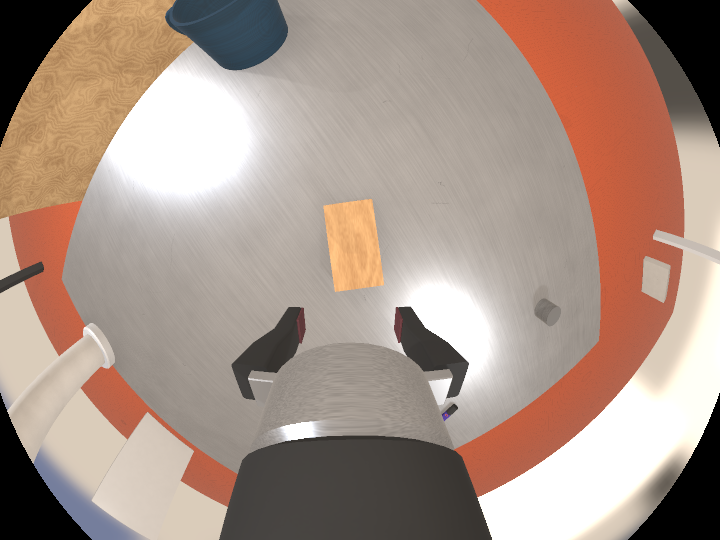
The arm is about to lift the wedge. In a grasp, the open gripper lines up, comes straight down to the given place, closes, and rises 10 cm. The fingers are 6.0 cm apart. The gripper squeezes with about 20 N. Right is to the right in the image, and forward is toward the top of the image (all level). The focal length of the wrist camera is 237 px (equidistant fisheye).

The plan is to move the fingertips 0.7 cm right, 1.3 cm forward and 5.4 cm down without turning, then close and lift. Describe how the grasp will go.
It's held firmly, and lifts cleanly.

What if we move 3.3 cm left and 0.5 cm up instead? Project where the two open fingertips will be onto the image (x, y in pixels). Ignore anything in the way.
[256, 320] and [345, 323]

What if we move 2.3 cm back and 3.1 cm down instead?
[313, 324] and [386, 324]
